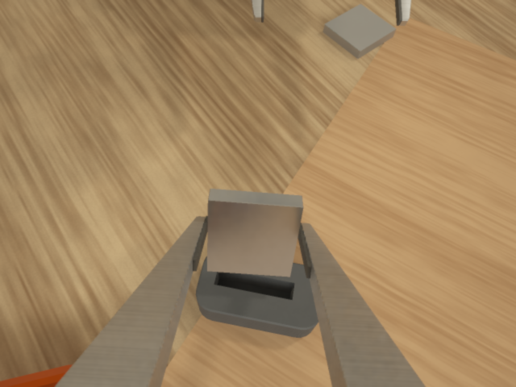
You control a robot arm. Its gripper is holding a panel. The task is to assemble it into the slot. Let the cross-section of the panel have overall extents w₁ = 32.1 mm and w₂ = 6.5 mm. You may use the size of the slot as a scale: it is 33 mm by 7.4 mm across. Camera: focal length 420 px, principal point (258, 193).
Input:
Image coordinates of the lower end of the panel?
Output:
(249, 268)
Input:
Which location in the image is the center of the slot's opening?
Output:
(254, 283)
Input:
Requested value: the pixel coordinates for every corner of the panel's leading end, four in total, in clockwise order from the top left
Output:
(209, 259), (289, 264), (290, 277), (207, 271)
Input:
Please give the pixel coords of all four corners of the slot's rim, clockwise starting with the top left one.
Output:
(217, 267), (294, 283), (292, 300), (213, 284)
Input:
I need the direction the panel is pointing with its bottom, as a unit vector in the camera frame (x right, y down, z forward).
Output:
[-0.08, 0.78, 0.61]
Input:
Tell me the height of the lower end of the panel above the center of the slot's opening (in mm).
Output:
13
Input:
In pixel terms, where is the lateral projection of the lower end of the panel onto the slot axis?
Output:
(256, 273)
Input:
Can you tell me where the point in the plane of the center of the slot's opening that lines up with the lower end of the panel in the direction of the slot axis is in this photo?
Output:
(247, 279)
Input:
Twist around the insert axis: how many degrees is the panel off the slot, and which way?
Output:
8°, counterclockwise
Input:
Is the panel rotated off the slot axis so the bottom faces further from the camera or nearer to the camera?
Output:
Nearer
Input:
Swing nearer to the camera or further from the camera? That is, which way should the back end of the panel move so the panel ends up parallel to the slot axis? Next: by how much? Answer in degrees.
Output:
22° nearer
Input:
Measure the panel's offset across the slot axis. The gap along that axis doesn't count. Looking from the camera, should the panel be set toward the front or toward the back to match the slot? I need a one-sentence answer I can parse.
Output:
It should be set toward the front.
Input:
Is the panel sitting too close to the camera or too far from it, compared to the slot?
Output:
Too far
